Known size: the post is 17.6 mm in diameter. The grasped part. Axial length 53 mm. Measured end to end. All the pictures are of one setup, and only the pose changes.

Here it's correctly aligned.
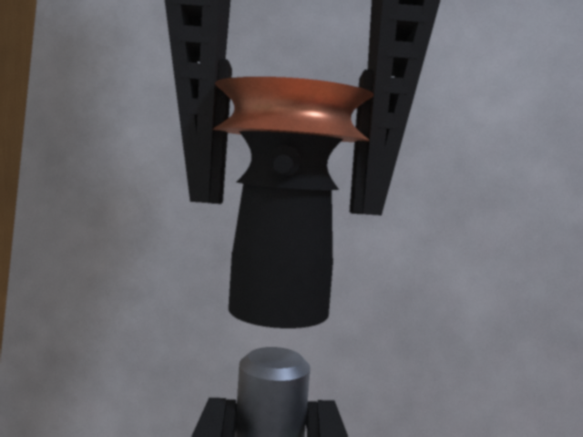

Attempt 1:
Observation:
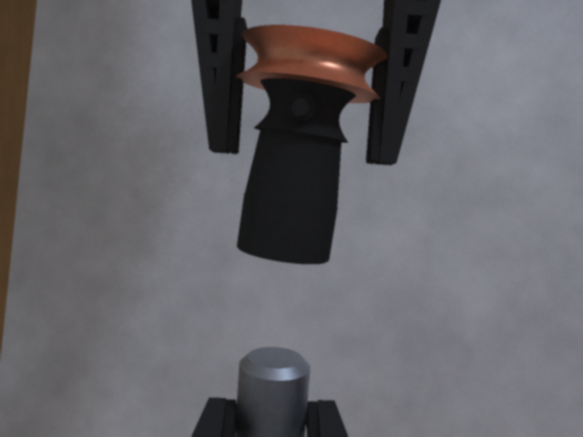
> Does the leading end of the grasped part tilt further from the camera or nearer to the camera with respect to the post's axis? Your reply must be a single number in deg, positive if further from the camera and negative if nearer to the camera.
0
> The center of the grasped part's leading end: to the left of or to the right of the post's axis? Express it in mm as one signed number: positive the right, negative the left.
0.0
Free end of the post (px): (275, 357)
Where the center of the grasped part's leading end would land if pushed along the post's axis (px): (276, 341)

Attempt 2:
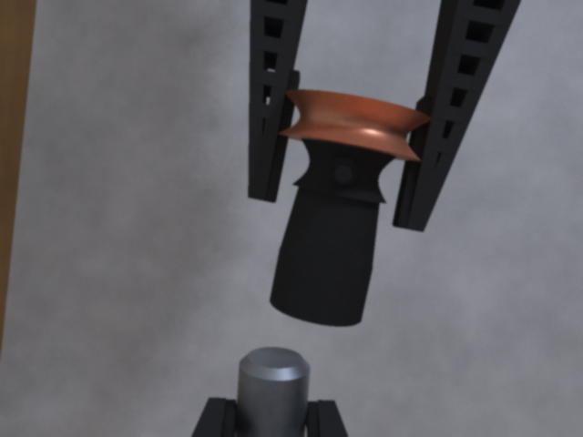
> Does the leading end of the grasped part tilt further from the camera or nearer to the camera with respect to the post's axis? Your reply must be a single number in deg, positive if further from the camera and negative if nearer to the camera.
0
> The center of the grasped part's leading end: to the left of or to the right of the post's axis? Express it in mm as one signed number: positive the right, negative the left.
9.1
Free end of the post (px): (275, 357)
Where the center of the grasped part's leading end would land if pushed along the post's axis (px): (312, 347)

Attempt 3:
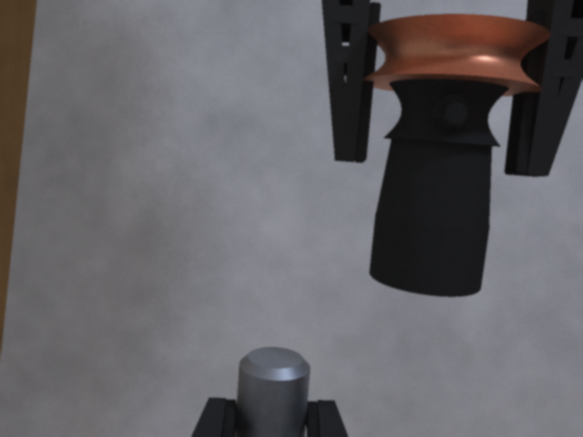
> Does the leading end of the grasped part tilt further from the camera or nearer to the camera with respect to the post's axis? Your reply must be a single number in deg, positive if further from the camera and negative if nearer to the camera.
2
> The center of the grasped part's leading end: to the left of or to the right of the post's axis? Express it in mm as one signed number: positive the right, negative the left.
32.9
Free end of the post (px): (275, 357)
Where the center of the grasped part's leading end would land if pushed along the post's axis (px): (413, 379)

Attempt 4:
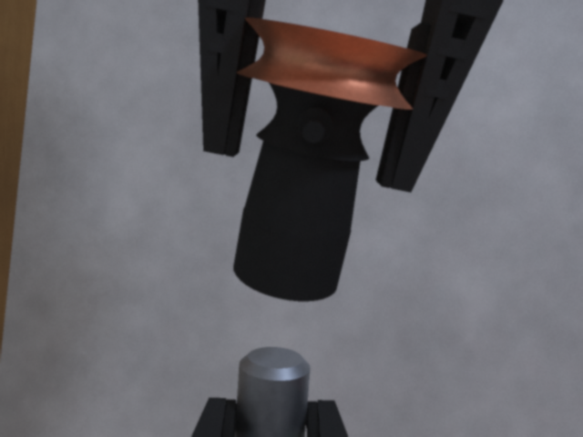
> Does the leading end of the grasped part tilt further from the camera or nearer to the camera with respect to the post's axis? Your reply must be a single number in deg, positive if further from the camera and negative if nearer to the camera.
11
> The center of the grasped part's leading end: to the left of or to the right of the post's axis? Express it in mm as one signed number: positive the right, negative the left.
1.0
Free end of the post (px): (275, 357)
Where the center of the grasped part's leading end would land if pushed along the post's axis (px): (278, 365)

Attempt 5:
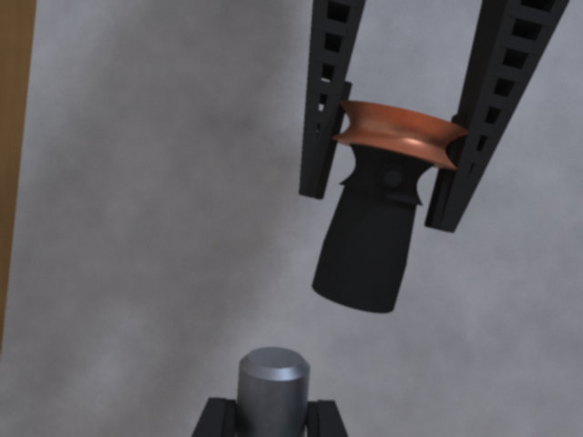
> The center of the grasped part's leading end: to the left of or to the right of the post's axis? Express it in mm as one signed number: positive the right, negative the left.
19.0
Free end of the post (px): (275, 357)
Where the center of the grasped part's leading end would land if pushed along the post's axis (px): (349, 331)

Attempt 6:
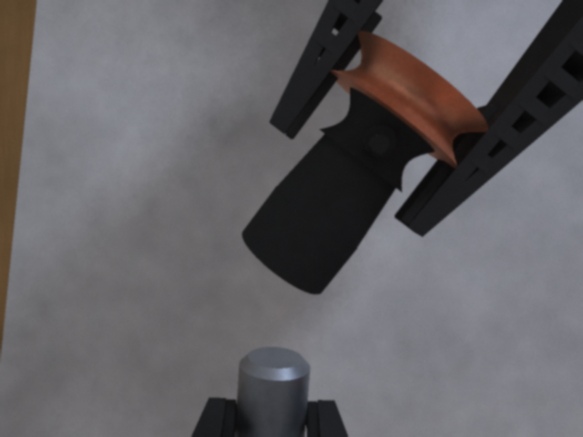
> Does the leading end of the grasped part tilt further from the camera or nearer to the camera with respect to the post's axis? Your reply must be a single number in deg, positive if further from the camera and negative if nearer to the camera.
6
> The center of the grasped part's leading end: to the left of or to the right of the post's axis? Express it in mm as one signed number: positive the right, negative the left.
-0.1
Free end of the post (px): (275, 357)
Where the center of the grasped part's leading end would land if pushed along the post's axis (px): (275, 353)
